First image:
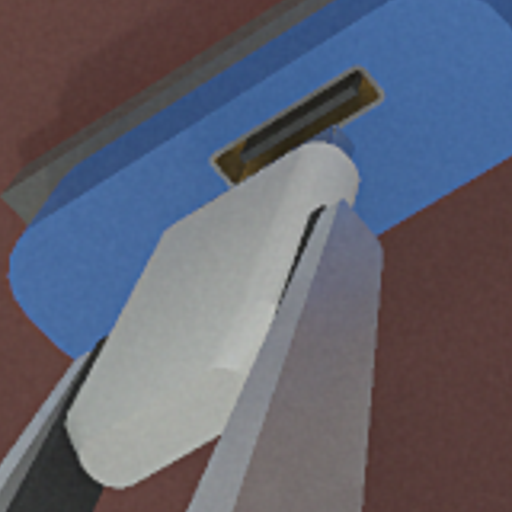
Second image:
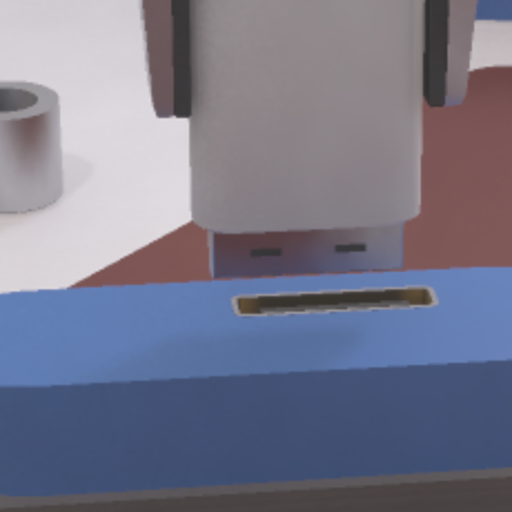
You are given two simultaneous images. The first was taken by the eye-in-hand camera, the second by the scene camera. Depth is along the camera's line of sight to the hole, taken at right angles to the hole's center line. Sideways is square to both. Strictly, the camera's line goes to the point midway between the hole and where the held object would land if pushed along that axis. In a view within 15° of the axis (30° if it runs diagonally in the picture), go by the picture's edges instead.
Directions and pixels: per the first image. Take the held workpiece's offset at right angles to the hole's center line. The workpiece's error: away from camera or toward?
Away from the camera.
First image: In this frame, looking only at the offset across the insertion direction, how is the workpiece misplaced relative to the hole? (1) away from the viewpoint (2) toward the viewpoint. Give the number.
1
